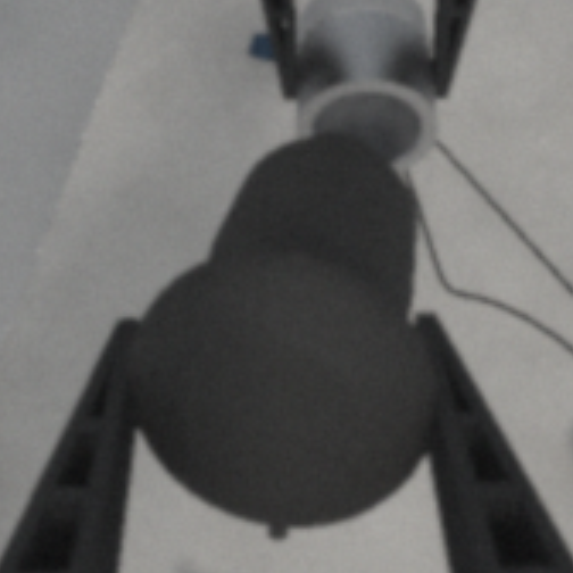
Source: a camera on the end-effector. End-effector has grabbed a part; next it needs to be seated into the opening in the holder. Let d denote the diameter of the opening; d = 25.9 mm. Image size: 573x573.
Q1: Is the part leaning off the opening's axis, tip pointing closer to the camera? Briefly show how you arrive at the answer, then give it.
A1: If it were straight, the part would be seen about 49° from end-on
It's seen about 22° from end-on
Its back end leans 49 - 22 = 27° closer to the camera, so its tip points farther from the camera
Final answer: no
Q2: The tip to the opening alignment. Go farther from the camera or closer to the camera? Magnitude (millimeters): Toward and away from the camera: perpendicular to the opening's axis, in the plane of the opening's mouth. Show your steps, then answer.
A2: Tip at x=336, y=179, opening at x=366, y=132
Gap along the axis ≈ 21.2 mm
Pushed straight in, it lands at x=334, y=112
Its miss has a component of 20.5 px closer to the camera
Scale that way ≈ 2.92 px/mm
Offset = 20.5 / 2.92 = 7.0 mm
Final answer: 7.0 mm farther
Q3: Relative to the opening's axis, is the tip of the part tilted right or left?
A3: right
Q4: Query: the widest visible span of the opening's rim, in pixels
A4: 108
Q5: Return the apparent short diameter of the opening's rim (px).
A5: 74
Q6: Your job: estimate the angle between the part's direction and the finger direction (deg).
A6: 13
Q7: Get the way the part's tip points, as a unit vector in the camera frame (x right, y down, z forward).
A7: [0.19, -0.33, 0.92]
